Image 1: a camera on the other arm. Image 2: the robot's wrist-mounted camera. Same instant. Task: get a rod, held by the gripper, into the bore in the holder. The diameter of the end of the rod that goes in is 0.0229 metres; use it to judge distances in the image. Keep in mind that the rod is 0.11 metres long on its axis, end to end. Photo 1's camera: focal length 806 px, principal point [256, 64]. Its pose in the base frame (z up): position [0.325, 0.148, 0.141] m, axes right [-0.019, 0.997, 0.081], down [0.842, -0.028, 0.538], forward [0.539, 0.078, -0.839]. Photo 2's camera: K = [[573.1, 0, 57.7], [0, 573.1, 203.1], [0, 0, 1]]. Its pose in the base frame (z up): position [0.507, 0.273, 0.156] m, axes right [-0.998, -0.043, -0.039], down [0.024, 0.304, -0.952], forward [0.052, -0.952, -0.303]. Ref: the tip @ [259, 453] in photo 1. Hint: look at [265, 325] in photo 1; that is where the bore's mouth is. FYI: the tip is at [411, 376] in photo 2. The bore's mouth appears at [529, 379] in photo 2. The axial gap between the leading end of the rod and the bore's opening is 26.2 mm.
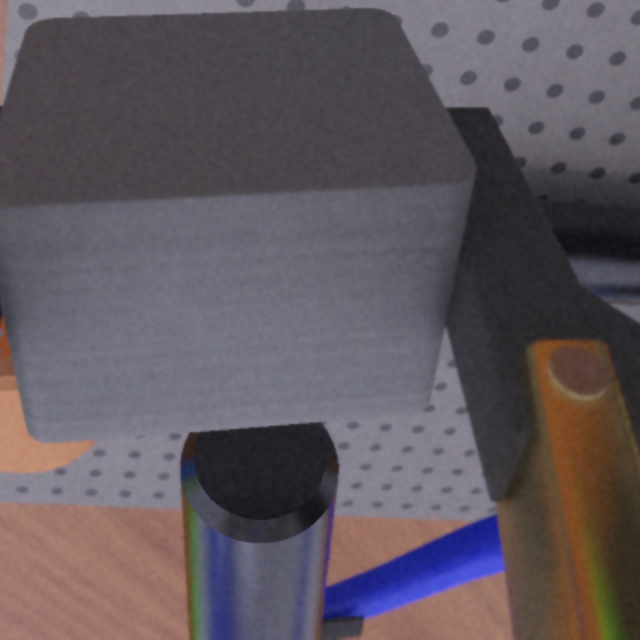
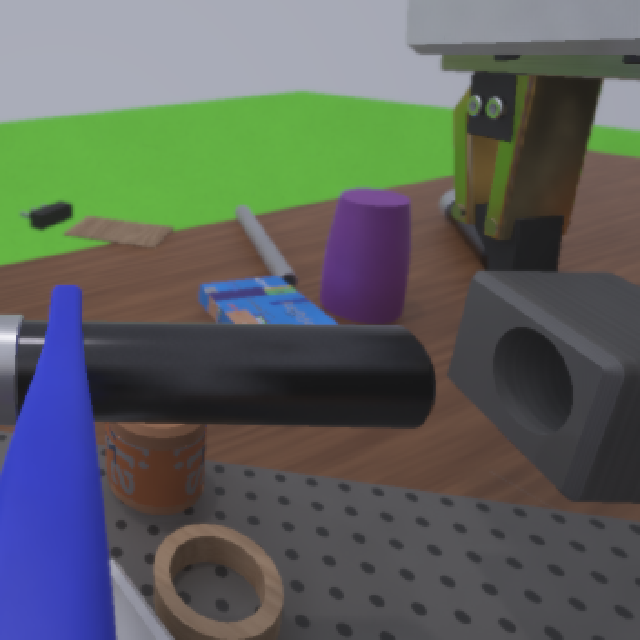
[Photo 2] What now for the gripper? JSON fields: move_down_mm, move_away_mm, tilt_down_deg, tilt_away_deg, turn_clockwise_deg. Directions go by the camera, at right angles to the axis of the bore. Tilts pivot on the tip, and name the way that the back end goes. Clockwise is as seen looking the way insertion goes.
{"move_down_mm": 0.1, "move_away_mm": -0.2, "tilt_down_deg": 0, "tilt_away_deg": 0, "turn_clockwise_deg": 0}
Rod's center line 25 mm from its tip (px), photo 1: [256, 550]
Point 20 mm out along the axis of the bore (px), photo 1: [262, 426]
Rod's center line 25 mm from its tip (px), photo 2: [301, 374]
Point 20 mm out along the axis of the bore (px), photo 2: [439, 377]
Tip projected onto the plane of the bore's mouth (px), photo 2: [528, 378]
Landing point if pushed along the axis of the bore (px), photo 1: [263, 325]
